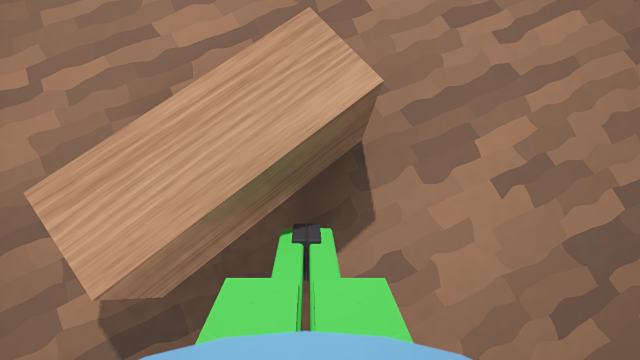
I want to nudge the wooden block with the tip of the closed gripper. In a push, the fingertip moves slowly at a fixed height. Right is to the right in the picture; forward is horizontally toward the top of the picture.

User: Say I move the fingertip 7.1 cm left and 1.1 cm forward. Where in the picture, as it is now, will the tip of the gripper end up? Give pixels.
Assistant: [133, 214]

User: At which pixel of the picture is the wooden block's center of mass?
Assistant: [232, 160]

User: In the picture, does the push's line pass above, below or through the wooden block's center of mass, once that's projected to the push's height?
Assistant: Below it

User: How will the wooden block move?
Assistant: It slides, and turns clockwise by about 30° (seen from above).

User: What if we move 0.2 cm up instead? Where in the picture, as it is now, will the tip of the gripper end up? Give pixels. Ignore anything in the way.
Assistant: [306, 241]
